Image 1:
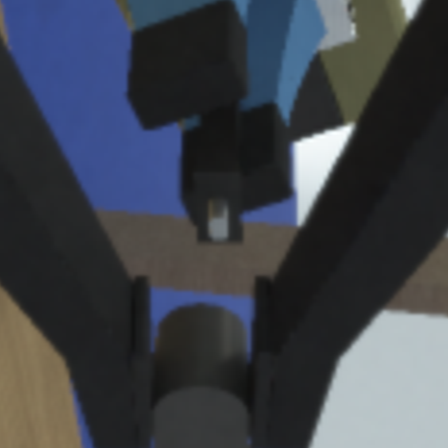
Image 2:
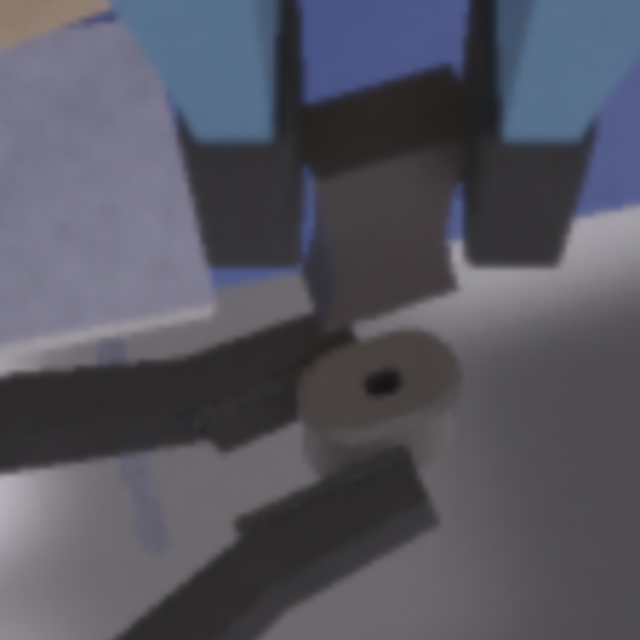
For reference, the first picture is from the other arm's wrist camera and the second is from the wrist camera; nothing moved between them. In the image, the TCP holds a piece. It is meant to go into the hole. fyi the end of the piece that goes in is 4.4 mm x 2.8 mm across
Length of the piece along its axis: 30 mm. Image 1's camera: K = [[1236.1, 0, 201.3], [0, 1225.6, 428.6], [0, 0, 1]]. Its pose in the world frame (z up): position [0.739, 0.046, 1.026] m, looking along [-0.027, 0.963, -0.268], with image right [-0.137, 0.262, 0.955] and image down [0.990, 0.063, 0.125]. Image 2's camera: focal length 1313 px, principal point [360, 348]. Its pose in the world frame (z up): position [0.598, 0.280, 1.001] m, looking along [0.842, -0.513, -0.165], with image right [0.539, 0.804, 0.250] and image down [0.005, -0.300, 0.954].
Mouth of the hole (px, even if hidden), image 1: [205, 350]
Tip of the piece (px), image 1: [218, 229]
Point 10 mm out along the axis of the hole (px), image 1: [205, 299]
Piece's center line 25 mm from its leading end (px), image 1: [219, 128]
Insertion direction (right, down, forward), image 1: [-0.01, 0.75, -0.66]
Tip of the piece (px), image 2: [379, 304]
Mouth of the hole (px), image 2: [383, 382]
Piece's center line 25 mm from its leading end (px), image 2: [383, 157]
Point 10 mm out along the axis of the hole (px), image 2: [384, 344]
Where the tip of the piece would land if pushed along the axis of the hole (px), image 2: [376, 401]
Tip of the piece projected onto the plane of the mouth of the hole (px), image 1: [219, 341]
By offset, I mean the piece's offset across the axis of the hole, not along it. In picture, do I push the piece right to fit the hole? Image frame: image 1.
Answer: No
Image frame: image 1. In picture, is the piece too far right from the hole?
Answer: Yes
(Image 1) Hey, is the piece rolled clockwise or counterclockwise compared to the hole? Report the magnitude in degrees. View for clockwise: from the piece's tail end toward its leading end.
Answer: Can't tell exactly from this view: somewhere between 28° clockwise and 7° counterclockwise. A closer look or another angle would help.
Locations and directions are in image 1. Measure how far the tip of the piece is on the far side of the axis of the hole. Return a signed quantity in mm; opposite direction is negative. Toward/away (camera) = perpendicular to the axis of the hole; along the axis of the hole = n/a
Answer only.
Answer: -1.6
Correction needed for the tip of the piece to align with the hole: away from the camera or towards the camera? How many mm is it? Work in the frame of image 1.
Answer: Away, 1.6 mm
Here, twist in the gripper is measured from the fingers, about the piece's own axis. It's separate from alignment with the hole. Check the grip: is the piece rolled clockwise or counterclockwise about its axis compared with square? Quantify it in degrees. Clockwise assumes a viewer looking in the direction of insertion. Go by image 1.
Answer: Unclear from this view: probably between 13° counterclockwise and 48° counterclockwise. A closer look or another angle would help.
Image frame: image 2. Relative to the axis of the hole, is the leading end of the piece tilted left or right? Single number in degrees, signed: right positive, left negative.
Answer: 0
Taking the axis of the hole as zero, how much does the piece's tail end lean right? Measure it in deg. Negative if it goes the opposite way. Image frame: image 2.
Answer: 0
